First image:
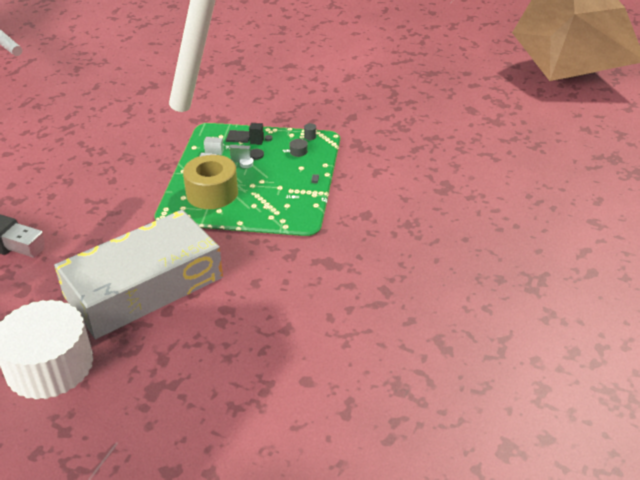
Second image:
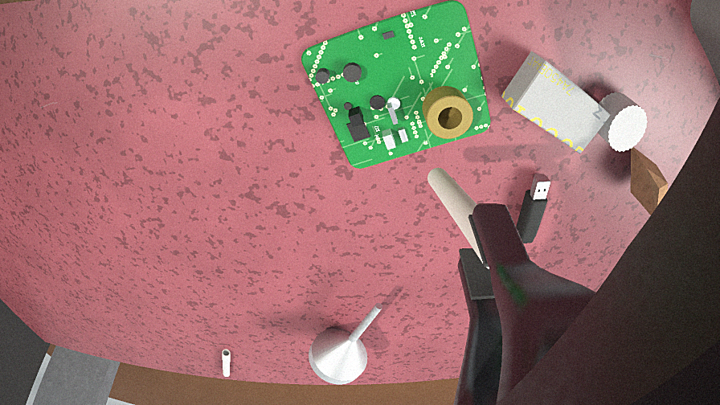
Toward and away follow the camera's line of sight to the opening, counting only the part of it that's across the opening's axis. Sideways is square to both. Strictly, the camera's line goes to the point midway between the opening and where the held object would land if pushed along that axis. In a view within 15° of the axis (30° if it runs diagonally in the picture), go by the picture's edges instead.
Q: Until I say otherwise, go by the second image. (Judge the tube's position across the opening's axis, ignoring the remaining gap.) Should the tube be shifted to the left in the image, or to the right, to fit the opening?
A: It should be shifted to the right.
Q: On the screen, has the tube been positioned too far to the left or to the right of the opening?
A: It has been positioned too far to the left.
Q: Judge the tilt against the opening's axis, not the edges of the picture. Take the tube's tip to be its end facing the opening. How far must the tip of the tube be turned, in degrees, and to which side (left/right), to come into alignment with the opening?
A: 9 degrees, right
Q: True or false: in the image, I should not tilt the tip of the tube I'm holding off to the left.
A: True
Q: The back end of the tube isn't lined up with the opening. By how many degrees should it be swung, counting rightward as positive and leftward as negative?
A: -9°
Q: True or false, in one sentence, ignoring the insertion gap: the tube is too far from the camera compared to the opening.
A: True, it is too far from the camera.
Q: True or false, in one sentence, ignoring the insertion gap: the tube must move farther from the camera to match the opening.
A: False, it must not move farther from the camera.
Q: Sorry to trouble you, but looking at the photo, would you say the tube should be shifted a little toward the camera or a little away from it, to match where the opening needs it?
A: toward
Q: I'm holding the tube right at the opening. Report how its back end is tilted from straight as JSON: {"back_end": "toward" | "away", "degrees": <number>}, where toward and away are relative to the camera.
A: {"back_end": "toward", "degrees": 18}
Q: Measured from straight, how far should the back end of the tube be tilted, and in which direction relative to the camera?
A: 18°, away from the camera
